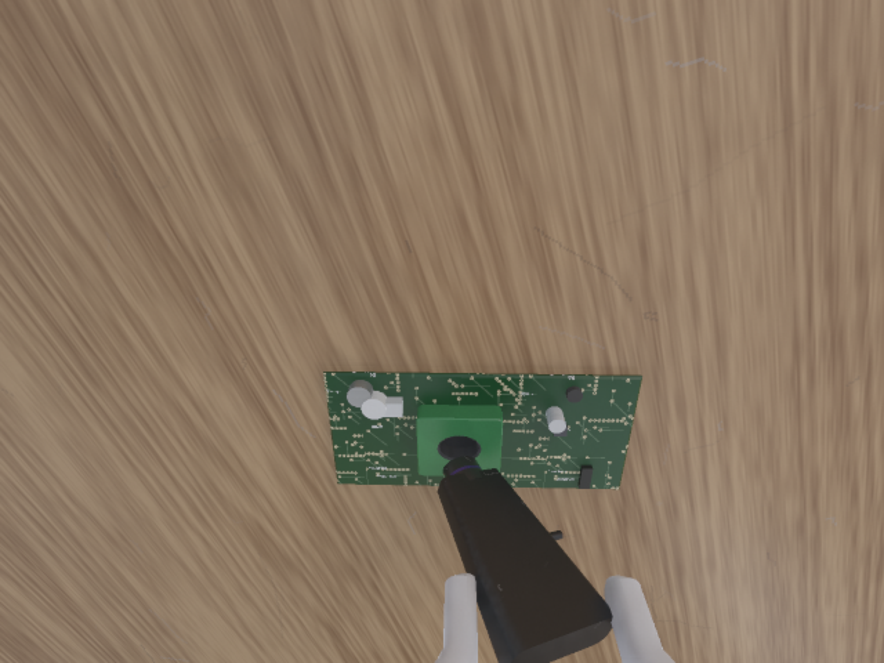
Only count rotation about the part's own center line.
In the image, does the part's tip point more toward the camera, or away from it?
Away

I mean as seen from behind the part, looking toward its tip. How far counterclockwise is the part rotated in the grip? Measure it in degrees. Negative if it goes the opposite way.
-16

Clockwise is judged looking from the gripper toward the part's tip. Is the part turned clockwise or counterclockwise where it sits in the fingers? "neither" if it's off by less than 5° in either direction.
Clockwise
